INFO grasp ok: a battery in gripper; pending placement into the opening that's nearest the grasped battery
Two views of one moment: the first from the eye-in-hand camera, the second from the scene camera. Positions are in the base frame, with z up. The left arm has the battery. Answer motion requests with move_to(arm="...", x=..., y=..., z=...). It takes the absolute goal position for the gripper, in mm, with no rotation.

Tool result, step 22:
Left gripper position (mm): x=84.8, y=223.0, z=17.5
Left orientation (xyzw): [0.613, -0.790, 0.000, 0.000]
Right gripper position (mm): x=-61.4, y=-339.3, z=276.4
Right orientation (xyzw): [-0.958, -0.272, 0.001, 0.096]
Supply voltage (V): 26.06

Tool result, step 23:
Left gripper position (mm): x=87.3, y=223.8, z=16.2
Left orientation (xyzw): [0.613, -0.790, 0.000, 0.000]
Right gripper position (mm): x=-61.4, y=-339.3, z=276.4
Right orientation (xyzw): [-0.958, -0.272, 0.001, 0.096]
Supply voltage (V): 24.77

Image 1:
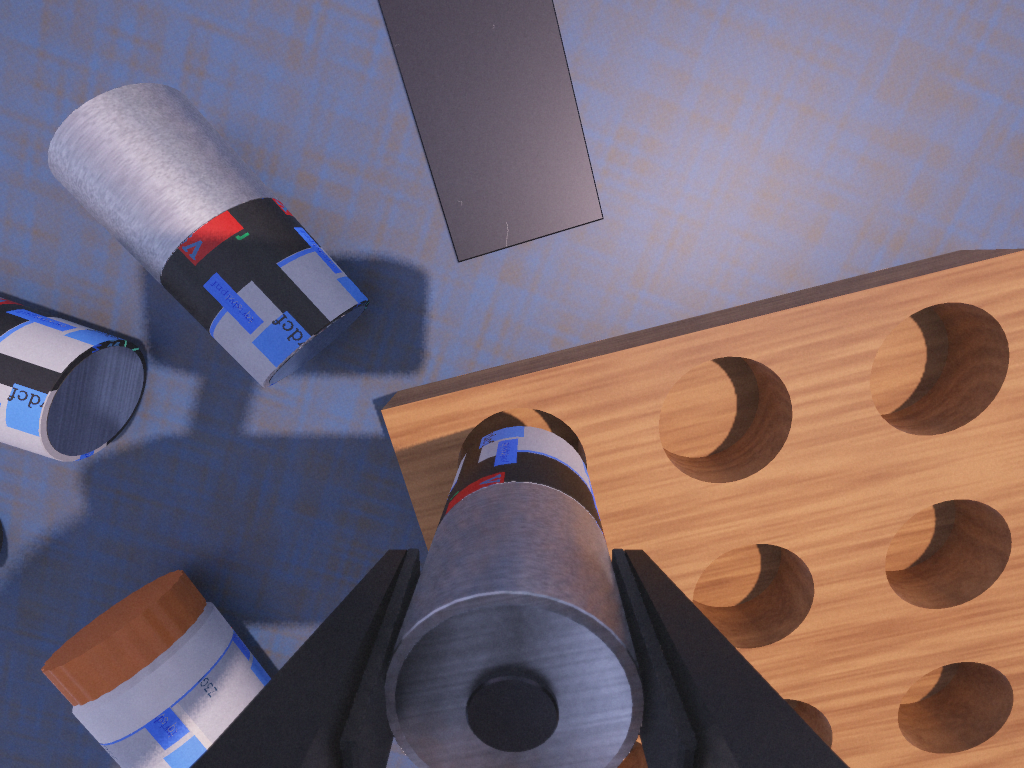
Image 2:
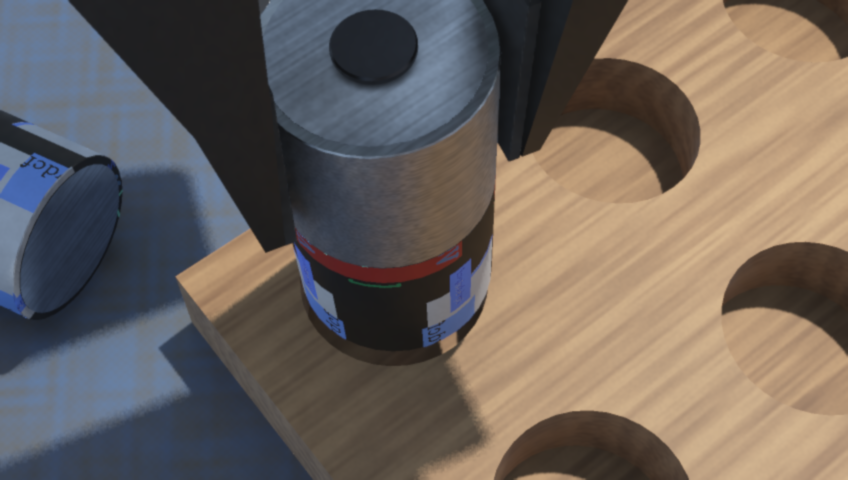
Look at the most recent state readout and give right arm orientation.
[-0.958, -0.272, 0.001, 0.096]

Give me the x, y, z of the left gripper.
x=87.3, y=223.8, z=16.2
